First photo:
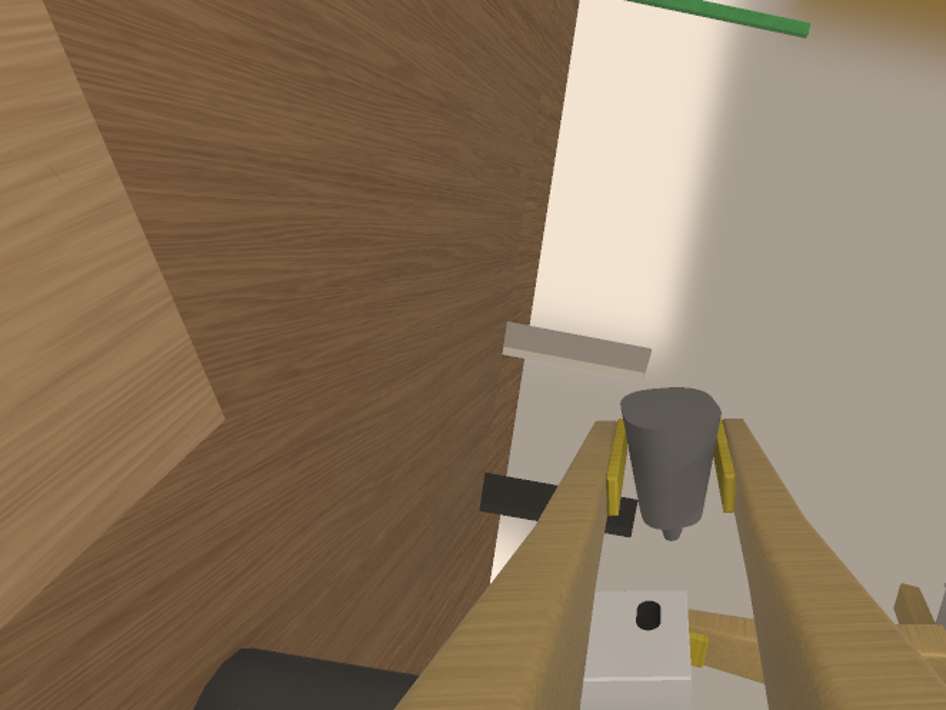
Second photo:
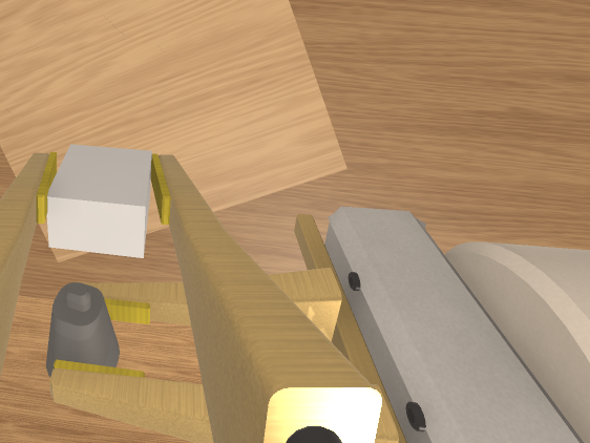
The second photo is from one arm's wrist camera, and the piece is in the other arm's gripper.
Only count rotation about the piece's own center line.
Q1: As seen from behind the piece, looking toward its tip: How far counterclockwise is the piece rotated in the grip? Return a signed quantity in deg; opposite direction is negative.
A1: 11
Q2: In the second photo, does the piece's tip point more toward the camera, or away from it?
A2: Toward
